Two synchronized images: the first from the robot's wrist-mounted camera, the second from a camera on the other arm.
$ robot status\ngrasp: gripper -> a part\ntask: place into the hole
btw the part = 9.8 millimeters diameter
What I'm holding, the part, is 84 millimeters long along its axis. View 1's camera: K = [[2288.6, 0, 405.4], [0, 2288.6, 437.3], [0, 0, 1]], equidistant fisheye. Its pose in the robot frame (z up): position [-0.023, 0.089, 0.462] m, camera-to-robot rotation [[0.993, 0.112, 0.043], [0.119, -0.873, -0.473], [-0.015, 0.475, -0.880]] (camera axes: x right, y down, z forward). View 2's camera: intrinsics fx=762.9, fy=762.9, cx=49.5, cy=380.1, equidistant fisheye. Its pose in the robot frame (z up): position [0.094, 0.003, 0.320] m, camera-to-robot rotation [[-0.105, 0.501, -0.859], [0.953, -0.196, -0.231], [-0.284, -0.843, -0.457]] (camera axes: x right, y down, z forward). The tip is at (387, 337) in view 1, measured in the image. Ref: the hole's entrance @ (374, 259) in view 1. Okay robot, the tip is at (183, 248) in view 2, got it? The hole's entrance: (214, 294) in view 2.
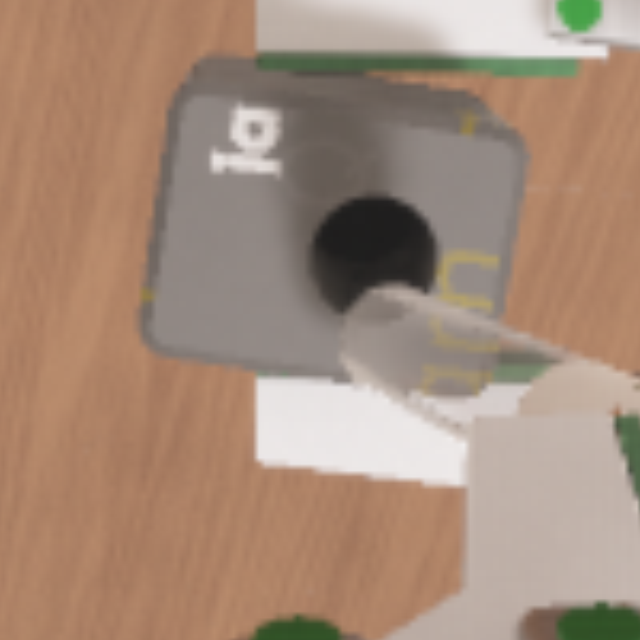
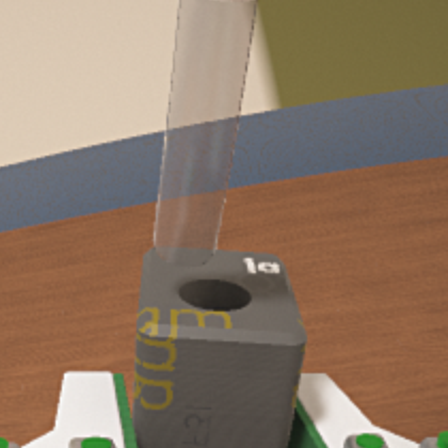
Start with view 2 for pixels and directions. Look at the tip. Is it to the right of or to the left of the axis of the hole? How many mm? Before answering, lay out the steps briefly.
Tip at (183, 248), hole at (214, 294)
Gap along the axis ≈ 8.3 mm
Pushed straight in, it lands at (180, 297)
Its miss has a component of 34.0 px left
Scale that way ≈ 6.21 px/mm
Offset = 34.0 / 6.21 = 5.5 mm
Answer: Left, 5.5 mm
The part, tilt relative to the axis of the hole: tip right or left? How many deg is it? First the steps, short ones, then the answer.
Tip at (183, 248)
30 mm back along its center line: (208, 73)
If it were straight, that would be at (193, 55)
The difference has a component of 17.1 px right
At about 7.33 px/mm, that's 17.1 / 7.33 = 2.3 mm
Its back end leans asin(2.3 / 30) = 4° that way, so its tip points left
Answer: Left, 4 deg
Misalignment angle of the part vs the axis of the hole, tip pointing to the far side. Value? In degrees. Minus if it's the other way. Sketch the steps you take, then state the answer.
If it were straight, the part would be seen about 68° from end-on
It's seen about 52° from end-on
Its back end leans 68 - 52 = 16° to the near side, so its tip points to the far side
Answer: 16
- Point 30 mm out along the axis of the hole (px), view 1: (389, 314)
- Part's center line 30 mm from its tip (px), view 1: (513, 397)
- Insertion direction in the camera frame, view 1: [-0.05, -0.22, 0.97]
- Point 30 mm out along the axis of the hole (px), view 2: (228, 111)
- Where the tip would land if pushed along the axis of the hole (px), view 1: (383, 321)
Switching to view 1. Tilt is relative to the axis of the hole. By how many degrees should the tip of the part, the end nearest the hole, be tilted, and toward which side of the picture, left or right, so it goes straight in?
16° to the right
